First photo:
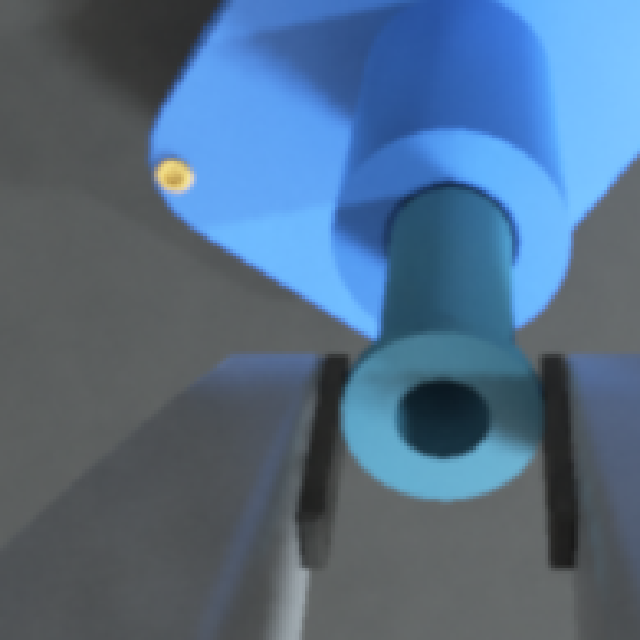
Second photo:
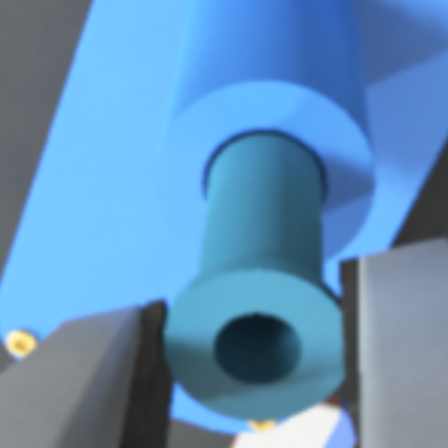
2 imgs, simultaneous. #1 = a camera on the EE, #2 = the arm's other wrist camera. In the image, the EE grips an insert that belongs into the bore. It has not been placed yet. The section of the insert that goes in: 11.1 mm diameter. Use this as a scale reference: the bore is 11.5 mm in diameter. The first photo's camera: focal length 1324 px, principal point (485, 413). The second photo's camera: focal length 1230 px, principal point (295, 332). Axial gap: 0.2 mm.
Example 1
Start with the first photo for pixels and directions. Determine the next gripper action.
It's lined up and straight, so slide it straight in.
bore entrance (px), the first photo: (451, 242)
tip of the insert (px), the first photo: (451, 243)
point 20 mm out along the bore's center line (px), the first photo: (445, 357)
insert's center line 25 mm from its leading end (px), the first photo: (444, 393)
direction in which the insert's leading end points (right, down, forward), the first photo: [0.00, -0.56, 0.83]
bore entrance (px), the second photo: (265, 184)
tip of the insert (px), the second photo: (265, 185)
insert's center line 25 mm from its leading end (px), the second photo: (258, 324)
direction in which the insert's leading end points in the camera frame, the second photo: [0.00, -0.56, 0.83]
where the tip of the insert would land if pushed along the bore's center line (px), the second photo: (265, 184)
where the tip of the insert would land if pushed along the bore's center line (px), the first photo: (451, 242)

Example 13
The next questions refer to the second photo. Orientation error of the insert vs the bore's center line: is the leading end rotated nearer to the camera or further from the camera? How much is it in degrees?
0°
